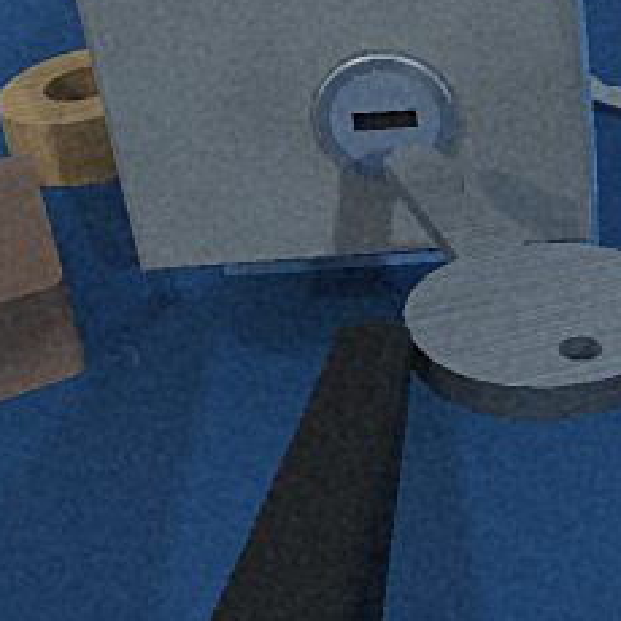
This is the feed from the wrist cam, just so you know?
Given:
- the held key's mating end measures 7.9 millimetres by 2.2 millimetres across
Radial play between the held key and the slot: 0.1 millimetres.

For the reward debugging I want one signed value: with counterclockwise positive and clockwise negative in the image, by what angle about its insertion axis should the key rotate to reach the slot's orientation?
6°
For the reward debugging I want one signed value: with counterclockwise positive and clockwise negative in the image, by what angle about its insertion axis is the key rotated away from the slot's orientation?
-6°
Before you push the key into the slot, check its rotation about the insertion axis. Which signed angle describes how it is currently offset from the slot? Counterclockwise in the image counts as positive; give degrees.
-6°
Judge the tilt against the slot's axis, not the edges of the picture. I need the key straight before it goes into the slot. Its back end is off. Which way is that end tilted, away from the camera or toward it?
Toward the camera.
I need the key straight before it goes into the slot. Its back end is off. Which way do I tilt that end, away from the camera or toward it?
Away from the camera.
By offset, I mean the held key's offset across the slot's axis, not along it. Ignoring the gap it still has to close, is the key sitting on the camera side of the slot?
Yes
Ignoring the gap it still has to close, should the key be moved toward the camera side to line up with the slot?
No
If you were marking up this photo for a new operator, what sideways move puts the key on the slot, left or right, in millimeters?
Left, 3.7 mm
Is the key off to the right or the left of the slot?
It's off to the right.
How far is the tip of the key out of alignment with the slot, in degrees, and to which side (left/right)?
21 degrees, left
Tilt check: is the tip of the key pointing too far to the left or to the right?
left
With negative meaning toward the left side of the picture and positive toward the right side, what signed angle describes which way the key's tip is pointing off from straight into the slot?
-21°
